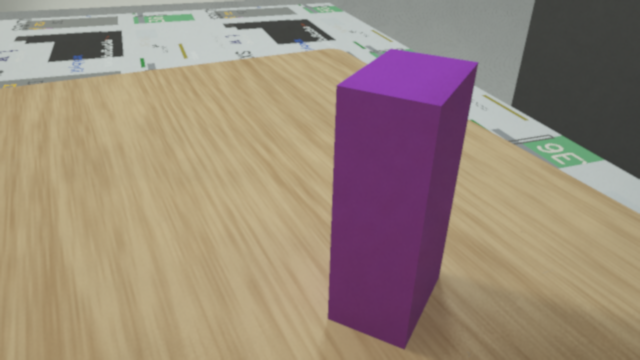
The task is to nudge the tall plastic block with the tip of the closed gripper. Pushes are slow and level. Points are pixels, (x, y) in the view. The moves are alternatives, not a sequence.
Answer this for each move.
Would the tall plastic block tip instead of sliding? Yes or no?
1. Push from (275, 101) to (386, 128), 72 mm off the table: Yes
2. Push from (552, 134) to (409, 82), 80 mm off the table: Yes
